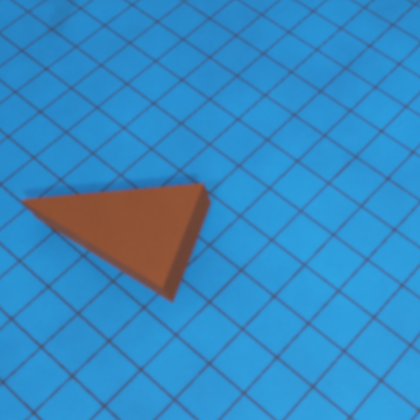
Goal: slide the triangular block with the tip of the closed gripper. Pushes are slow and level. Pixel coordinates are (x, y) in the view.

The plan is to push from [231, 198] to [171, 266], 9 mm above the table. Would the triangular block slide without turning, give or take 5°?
No
